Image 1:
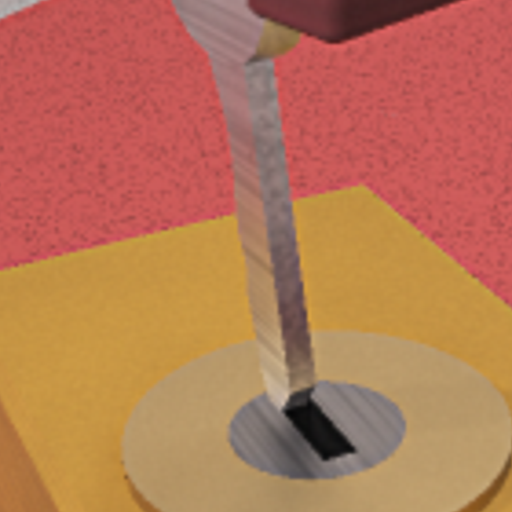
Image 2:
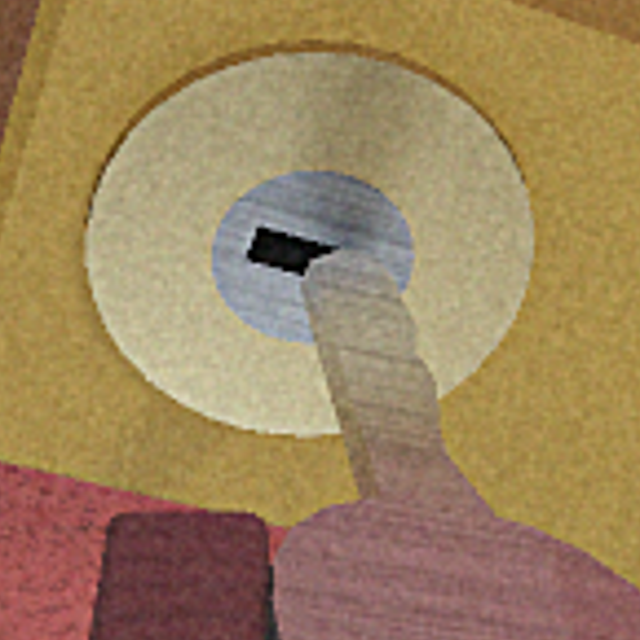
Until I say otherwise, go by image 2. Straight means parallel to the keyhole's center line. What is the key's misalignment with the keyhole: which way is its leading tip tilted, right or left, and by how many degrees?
Left, 6 degrees
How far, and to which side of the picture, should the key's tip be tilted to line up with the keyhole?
6° to the right
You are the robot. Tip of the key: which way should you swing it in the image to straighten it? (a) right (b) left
a
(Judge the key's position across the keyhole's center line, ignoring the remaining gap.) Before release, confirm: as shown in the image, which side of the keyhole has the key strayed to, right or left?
Right
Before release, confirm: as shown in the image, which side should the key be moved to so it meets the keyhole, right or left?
Left
